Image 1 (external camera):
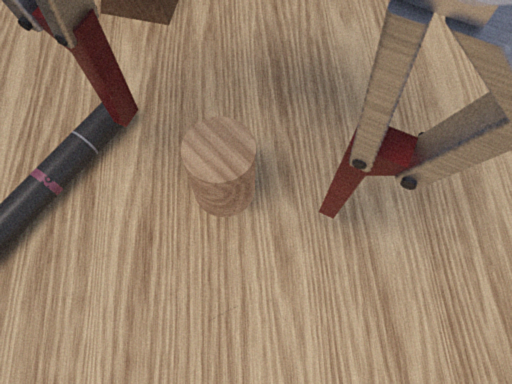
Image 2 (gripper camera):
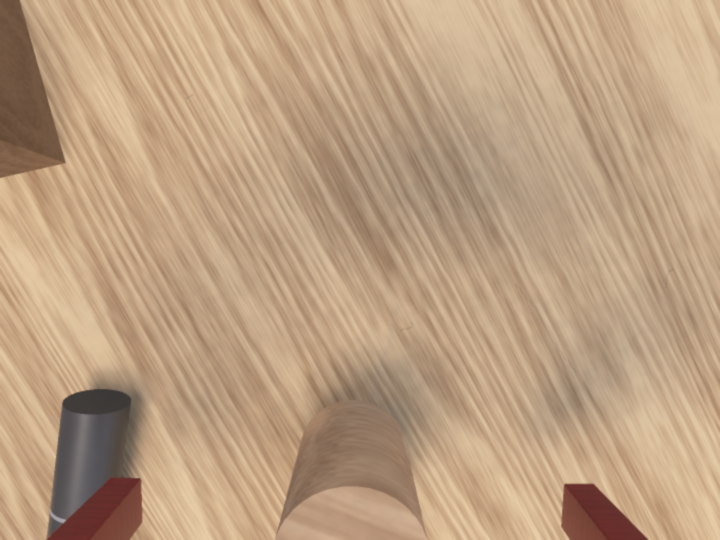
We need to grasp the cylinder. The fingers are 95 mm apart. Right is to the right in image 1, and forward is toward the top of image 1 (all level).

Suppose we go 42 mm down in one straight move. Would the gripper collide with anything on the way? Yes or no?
Yes
